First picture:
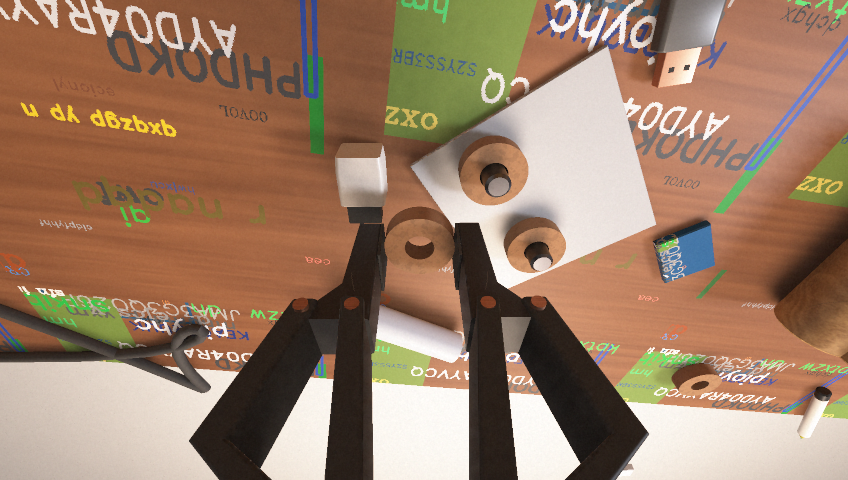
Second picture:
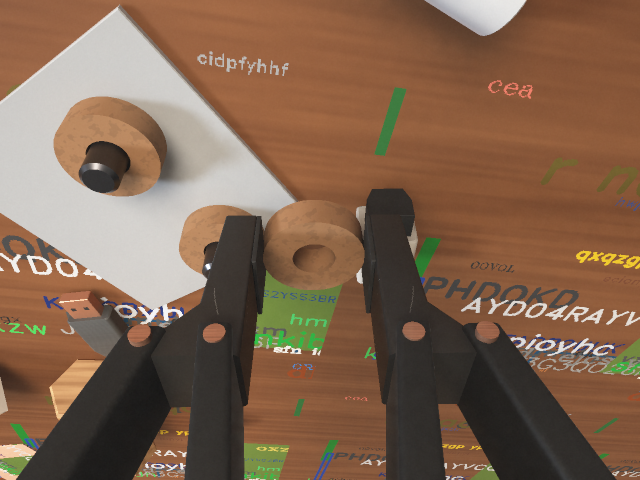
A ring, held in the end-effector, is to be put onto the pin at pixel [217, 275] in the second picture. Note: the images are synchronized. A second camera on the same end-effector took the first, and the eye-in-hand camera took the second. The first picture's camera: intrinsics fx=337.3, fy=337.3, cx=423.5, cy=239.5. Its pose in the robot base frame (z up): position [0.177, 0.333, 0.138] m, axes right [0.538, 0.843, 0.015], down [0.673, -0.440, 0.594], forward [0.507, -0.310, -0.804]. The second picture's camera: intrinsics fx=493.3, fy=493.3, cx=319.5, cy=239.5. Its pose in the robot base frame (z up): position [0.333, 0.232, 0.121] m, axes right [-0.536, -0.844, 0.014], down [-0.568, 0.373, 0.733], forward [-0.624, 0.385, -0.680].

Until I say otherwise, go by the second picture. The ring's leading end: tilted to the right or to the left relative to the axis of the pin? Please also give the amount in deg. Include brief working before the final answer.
Leading end at (313, 235)
10 mm back along its center line: (314, 261)
If it were straight, that would be at (313, 261)
The difference has a component of 0.7 px to the right
At about 3.62 px/mm, that's 0.7 / 3.62 = 0.2 mm
Its back end leans asin(0.2 / 10) = 1° that way, so its leading end points to the left
Answer: Left, 1°

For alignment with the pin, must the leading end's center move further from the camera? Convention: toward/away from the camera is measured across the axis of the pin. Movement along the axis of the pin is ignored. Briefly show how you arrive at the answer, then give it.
The second picture: leading end at (313, 235), pin at (217, 275)
The first picture: leading end at (419, 234), pin at (498, 187)
Let g be the gap along the axis, d the offset away from the second picture's camera, and s the offset to the right in the second picture
s ≈ 27.7 mm
In the second picture it looks -15.3 mm out along the axis: 0.79 g + 0.61 d - 0.07 s = -15.3
In the first picture it looks 5.4 mm out along the axis: 0.5 g - 0.71 d - 0.49 s = 5.4
Solving: g = 2.4 mm, d = -25.0 mm
Answer: Yes
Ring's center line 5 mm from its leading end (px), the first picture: (419, 242)
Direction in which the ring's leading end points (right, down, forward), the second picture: [-0.04, -0.72, 0.69]
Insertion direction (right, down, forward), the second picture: [-0.01, -0.73, 0.68]
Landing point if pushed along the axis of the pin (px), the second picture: (313, 229)
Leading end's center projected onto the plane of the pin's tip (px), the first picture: (419, 231)
